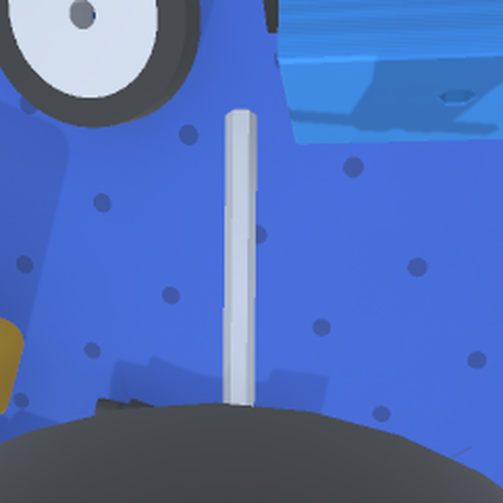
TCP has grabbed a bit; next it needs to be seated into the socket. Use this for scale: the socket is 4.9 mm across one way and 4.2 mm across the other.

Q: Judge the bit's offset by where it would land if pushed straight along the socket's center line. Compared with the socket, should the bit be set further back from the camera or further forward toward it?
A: Further forward
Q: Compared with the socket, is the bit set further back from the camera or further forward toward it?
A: Further back
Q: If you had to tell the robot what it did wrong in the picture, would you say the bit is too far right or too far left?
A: I'd say it's too far left.
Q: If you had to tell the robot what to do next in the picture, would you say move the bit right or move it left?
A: I'd say move it right.
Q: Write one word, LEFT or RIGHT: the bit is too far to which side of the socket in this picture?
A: LEFT
